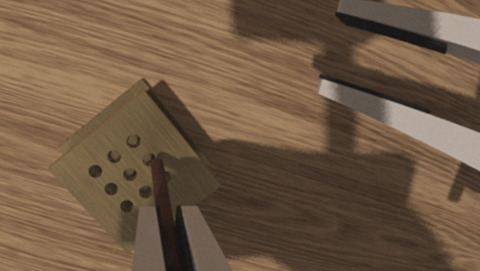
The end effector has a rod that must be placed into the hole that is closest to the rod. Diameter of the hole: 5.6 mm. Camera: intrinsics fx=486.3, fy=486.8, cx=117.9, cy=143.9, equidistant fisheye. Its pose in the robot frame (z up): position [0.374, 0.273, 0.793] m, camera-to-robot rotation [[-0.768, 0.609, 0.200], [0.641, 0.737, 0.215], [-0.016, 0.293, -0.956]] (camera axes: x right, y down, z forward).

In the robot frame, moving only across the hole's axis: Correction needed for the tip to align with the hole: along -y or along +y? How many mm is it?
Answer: -y, 0.6 mm

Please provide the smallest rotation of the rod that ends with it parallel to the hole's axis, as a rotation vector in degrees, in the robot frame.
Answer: [7, -4, 0]

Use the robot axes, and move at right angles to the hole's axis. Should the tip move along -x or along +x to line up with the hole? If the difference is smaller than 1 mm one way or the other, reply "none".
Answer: +x

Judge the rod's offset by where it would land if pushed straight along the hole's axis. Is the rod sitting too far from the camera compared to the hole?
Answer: No

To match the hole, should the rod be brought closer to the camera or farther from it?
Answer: Farther

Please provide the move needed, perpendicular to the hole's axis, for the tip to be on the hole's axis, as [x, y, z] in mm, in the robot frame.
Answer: [2.8, -0.6, 0.0]

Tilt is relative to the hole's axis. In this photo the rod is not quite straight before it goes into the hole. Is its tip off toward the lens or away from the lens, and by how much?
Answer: Toward the lens, 7.9°

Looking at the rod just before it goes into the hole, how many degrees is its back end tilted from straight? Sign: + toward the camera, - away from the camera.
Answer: -7.9°
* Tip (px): (156, 163)
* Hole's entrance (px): (149, 159)
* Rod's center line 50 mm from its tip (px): (168, 240)
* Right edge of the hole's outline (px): (156, 158)
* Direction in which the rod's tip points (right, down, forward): [0.00, -0.42, 0.91]
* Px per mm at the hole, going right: 2.5
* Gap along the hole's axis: 8.5 mm
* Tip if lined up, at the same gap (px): (150, 166)
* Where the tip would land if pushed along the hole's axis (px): (155, 156)
